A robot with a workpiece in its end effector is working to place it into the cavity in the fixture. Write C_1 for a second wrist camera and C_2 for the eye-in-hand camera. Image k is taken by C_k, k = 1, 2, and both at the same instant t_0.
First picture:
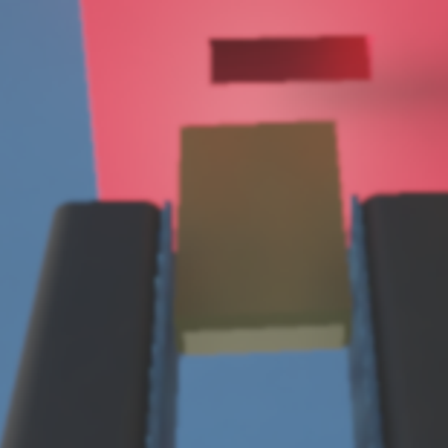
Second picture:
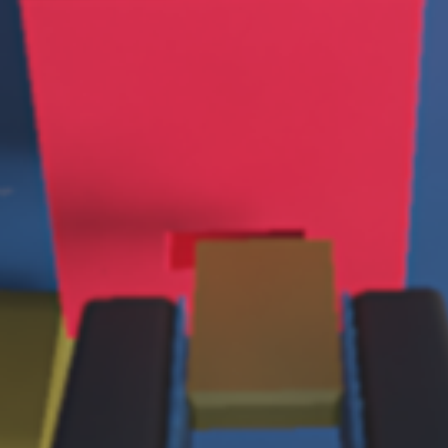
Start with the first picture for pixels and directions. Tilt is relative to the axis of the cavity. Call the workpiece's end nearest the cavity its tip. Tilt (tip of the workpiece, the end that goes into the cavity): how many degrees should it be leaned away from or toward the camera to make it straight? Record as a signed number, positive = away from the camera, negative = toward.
3°
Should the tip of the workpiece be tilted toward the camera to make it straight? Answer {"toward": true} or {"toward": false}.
{"toward": false}
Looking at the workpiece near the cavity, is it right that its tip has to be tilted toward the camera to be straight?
No
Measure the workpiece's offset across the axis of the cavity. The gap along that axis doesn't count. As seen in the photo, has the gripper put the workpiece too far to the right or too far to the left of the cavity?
It has put it too far to the left.
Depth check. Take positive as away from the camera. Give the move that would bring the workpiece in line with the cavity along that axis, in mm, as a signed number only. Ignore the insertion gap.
-4.8
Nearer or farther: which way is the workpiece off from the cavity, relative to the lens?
Farther
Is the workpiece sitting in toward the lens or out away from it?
out
